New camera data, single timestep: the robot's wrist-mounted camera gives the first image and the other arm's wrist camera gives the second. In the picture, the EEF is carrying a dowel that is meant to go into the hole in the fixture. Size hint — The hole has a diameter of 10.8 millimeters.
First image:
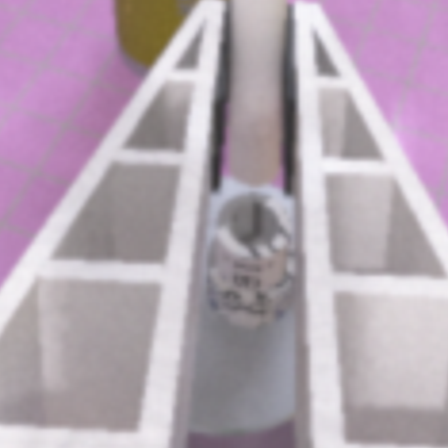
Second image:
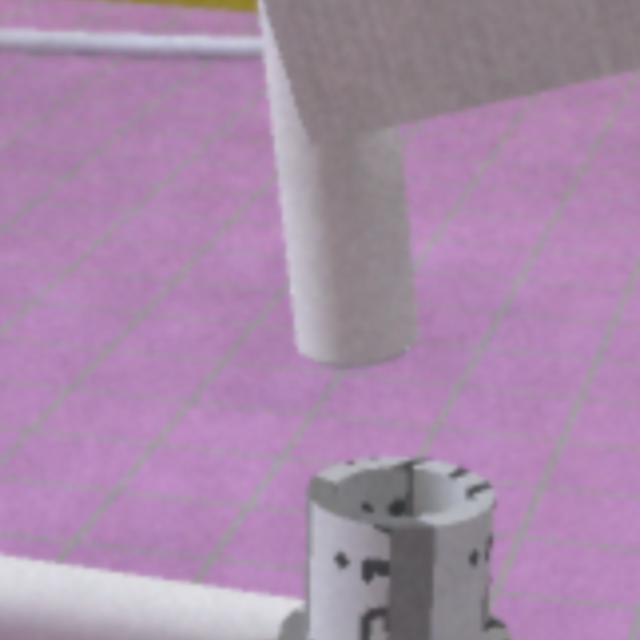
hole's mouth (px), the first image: (253, 224)
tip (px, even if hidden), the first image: (254, 171)
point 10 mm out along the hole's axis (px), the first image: (255, 195)
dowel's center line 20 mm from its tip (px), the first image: (256, 96)
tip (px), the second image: (359, 350)
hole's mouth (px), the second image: (400, 491)
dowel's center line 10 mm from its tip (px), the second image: (347, 232)
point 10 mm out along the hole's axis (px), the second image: (405, 376)
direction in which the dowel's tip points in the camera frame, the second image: [0.09, 0.92, 0.39]
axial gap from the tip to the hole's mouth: 12.4 mm
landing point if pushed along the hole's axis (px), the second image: (354, 493)
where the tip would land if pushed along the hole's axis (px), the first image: (252, 207)

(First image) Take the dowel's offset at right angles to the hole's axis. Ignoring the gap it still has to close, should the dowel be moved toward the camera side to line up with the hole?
Yes

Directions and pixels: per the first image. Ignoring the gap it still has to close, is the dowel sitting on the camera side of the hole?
No

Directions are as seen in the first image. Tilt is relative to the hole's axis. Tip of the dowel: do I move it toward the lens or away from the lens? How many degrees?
Away from the lens, 7.4°

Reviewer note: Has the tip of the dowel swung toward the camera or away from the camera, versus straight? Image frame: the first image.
The tip has swung 7.4° toward the camera.
